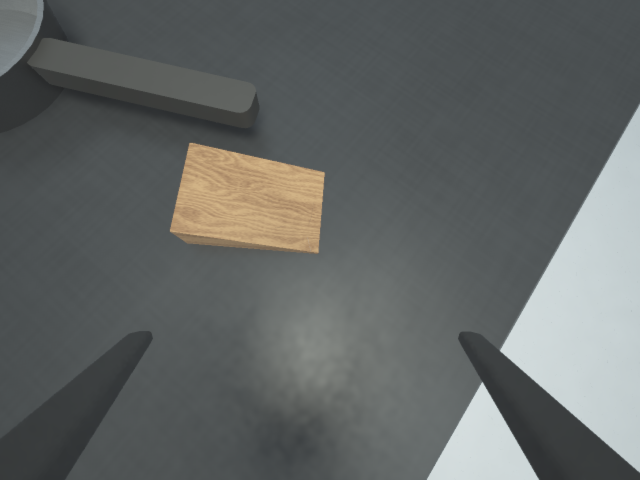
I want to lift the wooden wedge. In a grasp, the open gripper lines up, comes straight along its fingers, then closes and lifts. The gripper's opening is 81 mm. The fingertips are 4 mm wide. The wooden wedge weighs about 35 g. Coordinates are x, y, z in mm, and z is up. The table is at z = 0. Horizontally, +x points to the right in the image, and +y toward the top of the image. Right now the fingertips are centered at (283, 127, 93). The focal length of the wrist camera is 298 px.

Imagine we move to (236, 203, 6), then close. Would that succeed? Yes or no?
No
